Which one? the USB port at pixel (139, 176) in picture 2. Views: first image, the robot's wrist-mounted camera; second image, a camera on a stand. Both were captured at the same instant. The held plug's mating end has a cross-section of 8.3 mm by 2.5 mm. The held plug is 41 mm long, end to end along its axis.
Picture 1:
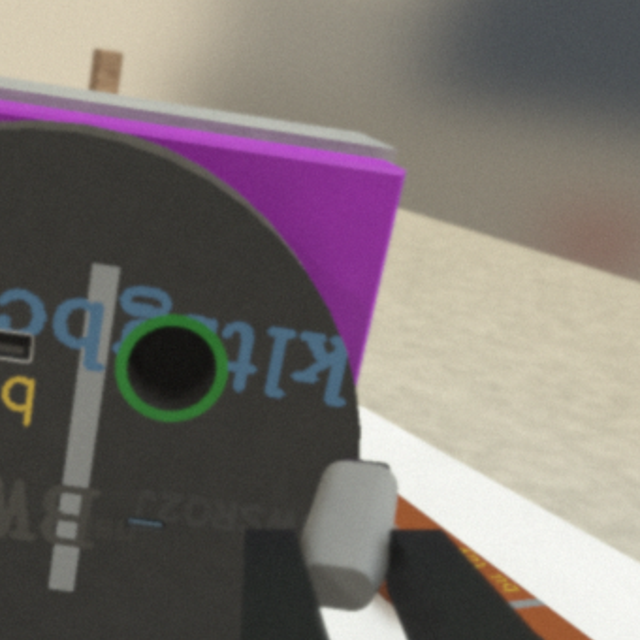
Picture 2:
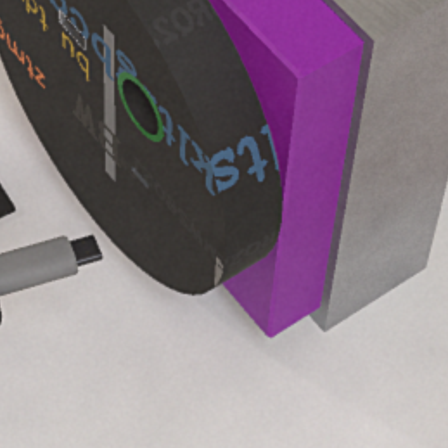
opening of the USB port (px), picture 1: (145, 524)
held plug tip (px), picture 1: (364, 466)
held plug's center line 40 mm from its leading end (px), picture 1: (335, 583)
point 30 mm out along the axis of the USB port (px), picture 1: (144, 604)
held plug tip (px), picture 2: (98, 246)
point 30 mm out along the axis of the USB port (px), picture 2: (51, 227)
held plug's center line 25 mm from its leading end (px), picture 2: (4, 273)
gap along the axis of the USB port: 34.5 mm
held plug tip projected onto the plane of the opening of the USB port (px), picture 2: (206, 183)
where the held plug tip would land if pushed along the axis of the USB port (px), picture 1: (327, 393)
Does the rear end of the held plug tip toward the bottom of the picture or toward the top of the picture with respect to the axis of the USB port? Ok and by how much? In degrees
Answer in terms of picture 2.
up, 14.1 deg
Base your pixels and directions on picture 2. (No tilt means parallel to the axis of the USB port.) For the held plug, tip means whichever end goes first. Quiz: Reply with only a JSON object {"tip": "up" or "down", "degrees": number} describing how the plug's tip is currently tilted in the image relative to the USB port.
{"tip": "down", "degrees": 14.1}
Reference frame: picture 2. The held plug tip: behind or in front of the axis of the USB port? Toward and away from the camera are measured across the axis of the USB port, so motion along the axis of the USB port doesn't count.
in front
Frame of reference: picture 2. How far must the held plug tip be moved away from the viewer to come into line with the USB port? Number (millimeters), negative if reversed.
43.0
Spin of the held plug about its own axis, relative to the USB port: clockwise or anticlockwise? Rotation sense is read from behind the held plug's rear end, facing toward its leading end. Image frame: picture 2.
anticlockwise
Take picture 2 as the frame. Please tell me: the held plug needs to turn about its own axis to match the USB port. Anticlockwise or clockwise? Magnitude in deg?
clockwise, 8.7 deg
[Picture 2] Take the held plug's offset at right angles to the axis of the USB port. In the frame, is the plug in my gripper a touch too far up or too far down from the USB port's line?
down
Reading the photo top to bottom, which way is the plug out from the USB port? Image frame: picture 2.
Toward the bottom
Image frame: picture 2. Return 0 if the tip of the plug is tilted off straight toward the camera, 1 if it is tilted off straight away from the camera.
0
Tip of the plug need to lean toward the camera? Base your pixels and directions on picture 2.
No
